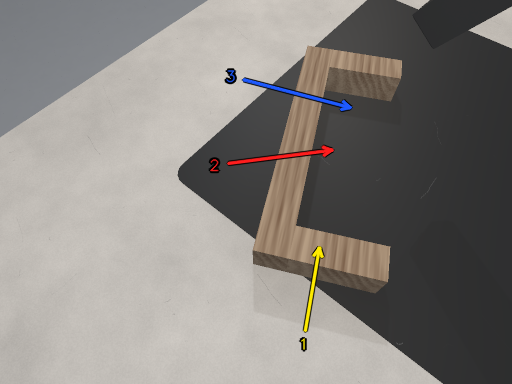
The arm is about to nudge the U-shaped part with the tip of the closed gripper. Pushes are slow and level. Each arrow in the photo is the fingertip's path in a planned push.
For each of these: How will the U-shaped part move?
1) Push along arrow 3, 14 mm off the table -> It slides, and turns clockwise by about 30° (seen from above).
